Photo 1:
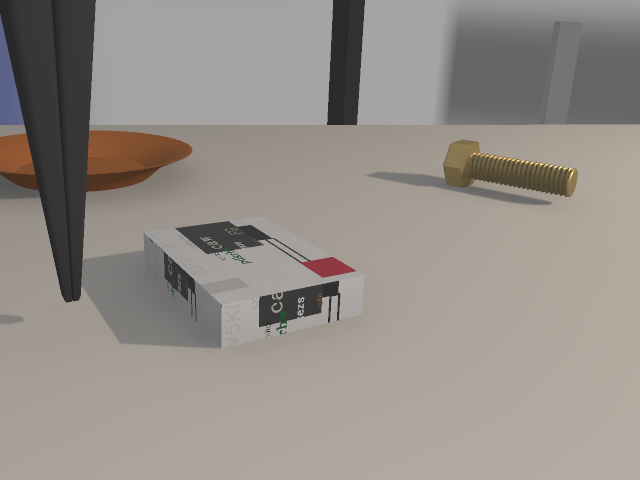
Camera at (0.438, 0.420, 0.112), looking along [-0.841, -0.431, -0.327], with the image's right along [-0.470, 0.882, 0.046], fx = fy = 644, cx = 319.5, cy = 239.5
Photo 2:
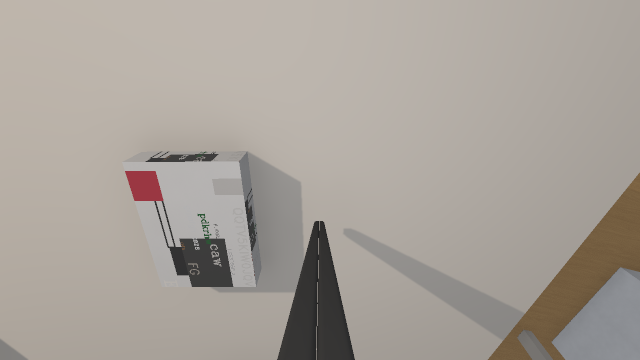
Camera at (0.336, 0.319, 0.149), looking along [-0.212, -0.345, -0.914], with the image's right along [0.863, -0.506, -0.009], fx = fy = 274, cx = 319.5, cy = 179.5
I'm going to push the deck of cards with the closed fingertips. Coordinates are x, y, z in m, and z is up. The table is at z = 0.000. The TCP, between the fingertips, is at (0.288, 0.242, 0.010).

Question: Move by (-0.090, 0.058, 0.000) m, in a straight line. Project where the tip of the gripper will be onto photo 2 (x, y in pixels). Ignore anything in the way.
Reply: (138, 216)

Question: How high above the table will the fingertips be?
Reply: 0.010 m

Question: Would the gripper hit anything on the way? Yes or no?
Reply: Yes

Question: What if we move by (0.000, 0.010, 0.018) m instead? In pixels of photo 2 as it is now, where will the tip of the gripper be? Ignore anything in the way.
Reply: (308, 228)
